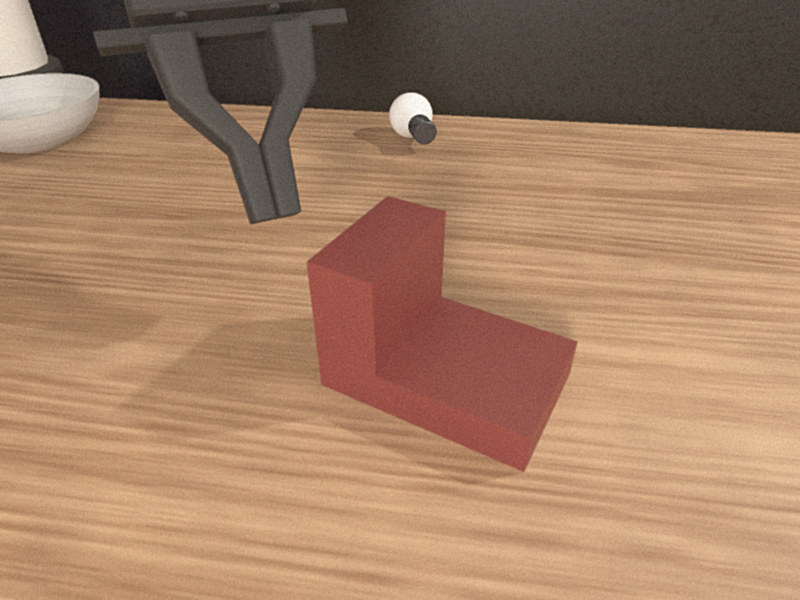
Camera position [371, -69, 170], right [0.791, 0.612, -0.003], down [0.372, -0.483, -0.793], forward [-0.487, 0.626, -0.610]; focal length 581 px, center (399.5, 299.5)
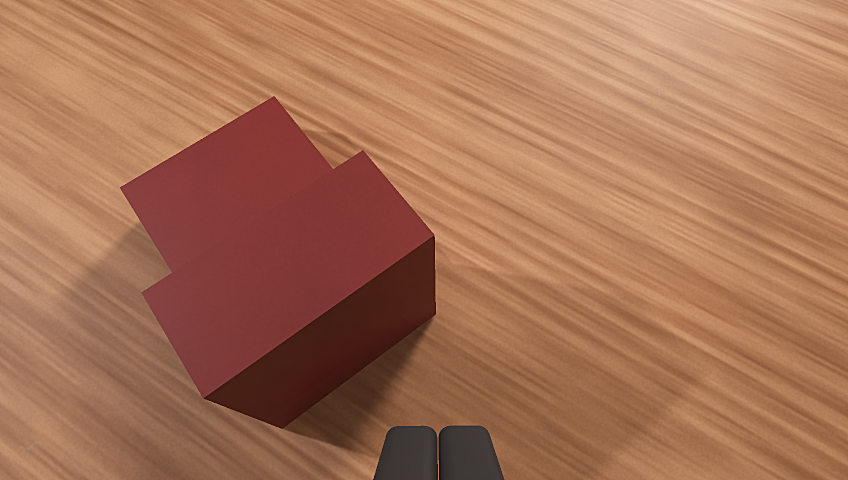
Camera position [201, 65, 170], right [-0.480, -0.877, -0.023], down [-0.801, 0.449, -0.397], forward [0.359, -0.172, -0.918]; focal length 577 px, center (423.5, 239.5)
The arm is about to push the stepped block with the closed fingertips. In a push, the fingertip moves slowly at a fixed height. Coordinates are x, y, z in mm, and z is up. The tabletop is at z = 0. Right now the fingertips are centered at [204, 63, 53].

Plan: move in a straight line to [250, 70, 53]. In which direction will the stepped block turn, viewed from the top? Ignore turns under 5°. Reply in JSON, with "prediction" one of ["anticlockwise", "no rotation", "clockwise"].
{"prediction": "no rotation"}
